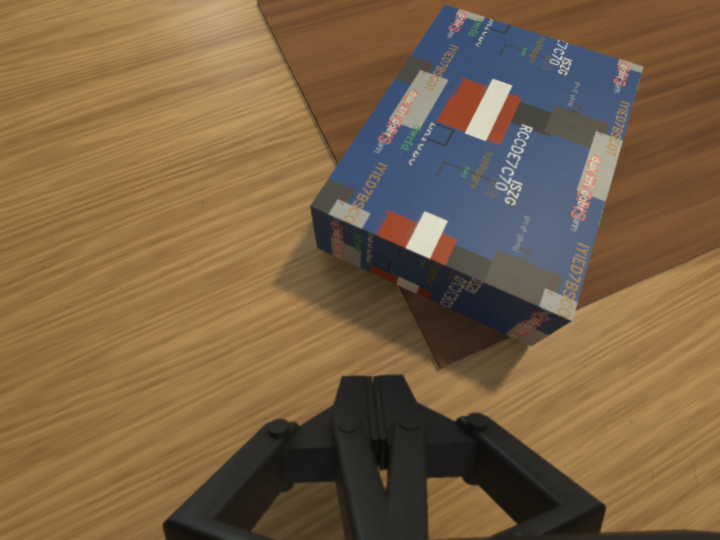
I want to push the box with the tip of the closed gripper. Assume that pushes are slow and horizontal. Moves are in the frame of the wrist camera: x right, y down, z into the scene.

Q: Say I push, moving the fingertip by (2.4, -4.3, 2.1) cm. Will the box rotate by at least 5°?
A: No

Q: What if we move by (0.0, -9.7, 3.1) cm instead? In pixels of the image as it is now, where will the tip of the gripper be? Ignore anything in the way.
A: (369, 91)

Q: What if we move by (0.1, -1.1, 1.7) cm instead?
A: (374, 339)
